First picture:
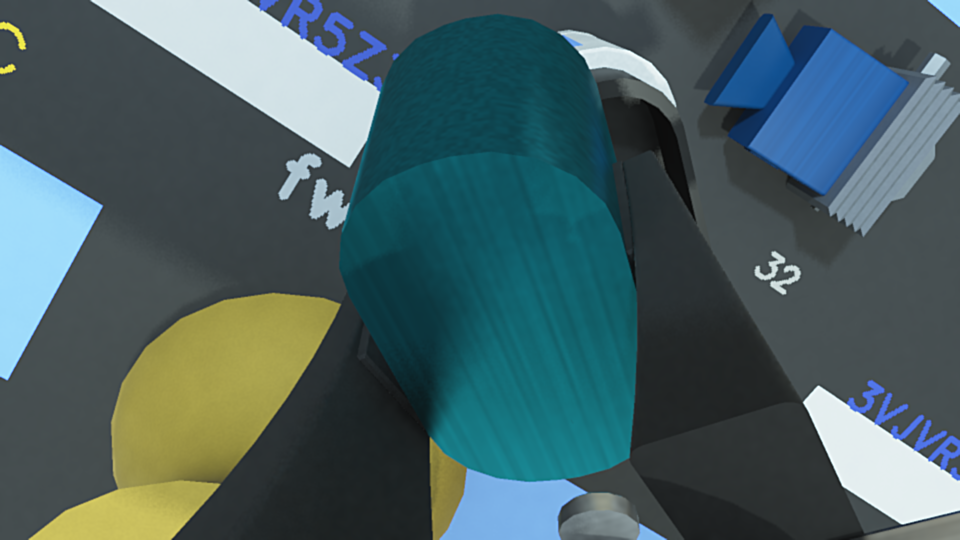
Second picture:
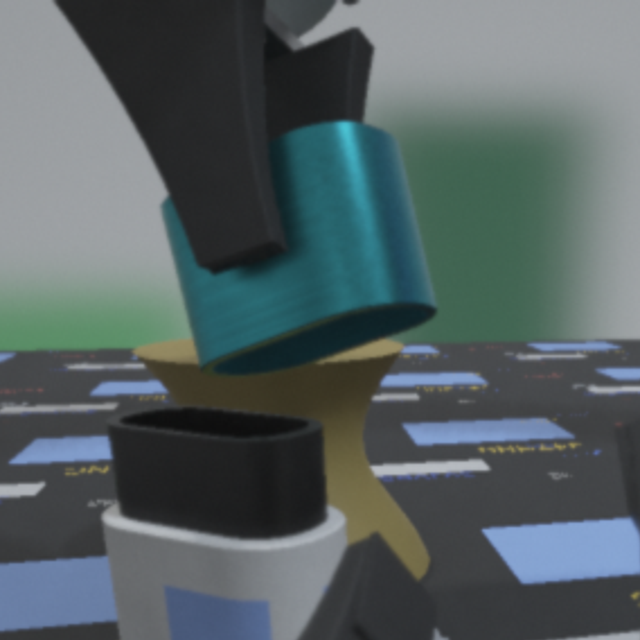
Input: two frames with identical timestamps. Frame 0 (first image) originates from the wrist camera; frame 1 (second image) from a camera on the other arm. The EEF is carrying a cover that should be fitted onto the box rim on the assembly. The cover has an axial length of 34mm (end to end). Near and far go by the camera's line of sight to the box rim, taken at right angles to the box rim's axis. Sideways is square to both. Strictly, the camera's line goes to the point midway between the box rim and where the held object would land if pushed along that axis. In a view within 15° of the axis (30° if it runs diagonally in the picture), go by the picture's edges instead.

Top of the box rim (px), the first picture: (629, 218)
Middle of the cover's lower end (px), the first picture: (514, 185)
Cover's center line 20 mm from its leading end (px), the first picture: (514, 270)
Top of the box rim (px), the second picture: (214, 421)
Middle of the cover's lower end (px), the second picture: (318, 343)
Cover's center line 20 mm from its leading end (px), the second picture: (295, 250)
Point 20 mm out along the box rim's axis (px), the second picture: (203, 322)
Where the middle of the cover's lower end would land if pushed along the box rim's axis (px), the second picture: (322, 413)
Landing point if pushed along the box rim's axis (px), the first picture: (510, 165)
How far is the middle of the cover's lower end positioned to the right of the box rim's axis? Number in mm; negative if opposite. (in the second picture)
+22.5
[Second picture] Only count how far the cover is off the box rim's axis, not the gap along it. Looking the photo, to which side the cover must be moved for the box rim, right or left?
Left
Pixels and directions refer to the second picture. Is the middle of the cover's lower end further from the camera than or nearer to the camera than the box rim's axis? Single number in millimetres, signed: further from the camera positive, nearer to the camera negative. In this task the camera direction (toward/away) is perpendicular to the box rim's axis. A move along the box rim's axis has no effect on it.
+3.9
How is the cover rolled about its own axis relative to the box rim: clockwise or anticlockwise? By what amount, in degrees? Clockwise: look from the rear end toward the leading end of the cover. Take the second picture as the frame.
1 degree anticlockwise
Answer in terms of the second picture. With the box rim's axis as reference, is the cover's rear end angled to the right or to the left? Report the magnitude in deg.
9 degrees left
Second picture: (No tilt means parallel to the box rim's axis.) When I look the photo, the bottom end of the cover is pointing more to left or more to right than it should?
right
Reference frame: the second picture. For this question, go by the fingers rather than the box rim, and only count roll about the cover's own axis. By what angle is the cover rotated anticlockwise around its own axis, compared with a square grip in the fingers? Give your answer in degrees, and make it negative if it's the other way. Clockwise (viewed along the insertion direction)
-11
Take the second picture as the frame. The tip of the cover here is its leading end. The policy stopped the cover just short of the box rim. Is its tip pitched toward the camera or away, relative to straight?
Its tip is pitched toward the camera.
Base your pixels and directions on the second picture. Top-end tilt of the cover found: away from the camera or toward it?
The top end is tilted 19° away from the camera.
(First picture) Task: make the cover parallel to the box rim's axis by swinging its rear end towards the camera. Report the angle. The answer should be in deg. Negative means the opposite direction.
+17
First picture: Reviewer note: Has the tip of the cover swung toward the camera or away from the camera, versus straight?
The tip has swung 17° toward the camera.
